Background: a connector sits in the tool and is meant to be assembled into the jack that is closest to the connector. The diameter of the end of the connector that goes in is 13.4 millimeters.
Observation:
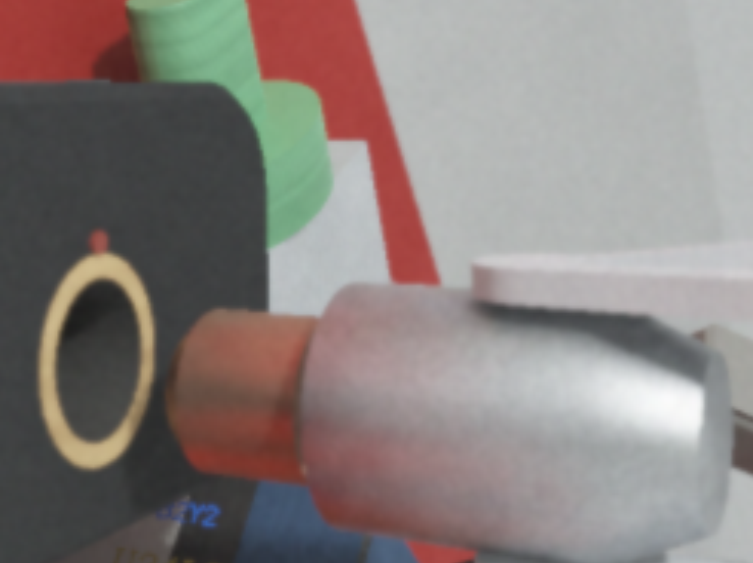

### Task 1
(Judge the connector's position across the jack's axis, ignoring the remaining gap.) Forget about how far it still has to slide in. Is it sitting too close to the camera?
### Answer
No

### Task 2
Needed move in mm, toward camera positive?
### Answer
5.6 mm

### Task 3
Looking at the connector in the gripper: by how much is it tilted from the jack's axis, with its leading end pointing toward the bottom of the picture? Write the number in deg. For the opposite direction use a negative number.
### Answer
0.0
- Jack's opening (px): (99, 360)
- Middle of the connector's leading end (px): (193, 388)
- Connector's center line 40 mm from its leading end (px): (714, 442)
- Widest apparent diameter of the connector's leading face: 113 px
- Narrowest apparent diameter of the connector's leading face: 53 px
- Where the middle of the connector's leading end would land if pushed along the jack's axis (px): (132, 381)
